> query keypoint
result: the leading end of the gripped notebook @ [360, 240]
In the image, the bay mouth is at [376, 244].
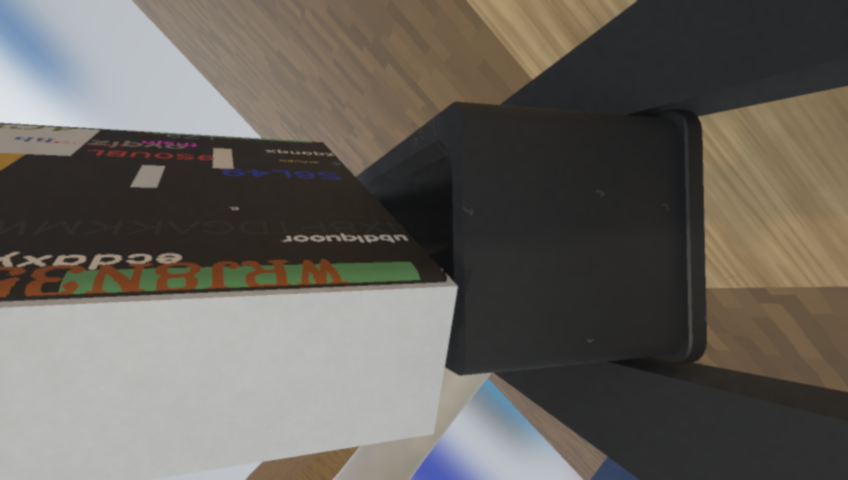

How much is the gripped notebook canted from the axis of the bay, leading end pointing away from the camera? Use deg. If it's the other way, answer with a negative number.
3
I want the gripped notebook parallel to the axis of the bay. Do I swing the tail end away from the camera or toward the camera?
away
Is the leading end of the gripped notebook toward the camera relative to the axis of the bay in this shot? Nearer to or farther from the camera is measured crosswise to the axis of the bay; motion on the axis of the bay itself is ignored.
yes
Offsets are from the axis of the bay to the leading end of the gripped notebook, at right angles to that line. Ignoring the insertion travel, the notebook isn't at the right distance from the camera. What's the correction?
Move it farther from the camera.
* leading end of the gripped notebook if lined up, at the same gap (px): [351, 244]
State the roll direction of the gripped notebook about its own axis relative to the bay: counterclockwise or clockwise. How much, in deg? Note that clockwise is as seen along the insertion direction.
22 deg clockwise
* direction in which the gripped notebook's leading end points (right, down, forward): [0.93, -0.01, 0.37]
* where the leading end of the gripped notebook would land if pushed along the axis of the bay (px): [389, 240]
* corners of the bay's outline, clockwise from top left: [343, 204], [446, 148], [449, 330], [344, 288]
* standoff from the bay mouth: 5.8 mm
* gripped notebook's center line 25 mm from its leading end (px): [227, 241]
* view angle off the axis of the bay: 77 deg
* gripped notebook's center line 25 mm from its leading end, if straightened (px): [227, 241]
